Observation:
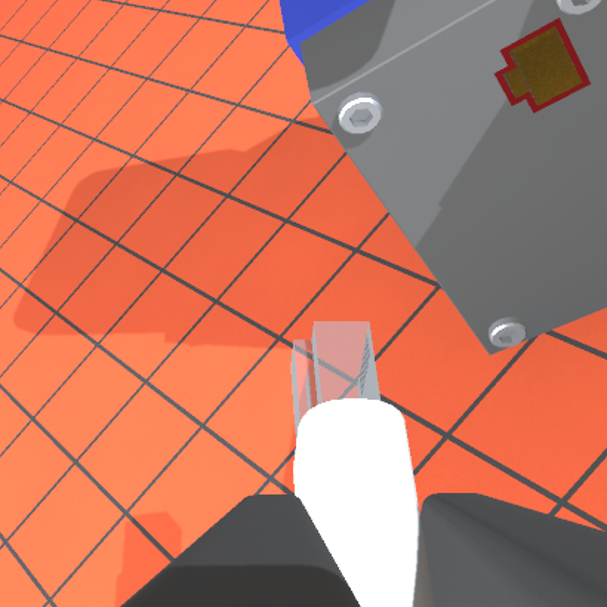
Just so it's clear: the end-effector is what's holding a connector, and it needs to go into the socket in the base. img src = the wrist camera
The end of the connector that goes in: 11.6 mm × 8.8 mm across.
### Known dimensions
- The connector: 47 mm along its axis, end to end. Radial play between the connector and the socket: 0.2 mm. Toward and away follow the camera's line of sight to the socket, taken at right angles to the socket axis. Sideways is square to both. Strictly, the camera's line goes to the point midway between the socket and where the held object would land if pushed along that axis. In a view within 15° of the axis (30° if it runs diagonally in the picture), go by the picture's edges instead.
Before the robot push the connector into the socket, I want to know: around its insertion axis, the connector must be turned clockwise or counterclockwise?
Counterclockwise
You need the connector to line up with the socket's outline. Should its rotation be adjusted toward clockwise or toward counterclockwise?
It should be adjusted toward counterclockwise.
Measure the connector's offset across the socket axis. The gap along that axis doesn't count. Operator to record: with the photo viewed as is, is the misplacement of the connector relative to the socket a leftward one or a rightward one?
Leftward
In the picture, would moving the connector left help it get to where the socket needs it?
No
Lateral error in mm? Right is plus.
-36.7 mm
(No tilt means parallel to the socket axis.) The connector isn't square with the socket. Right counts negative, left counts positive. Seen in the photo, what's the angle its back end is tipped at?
2.2°
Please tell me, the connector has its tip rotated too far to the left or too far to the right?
Too far to the right.
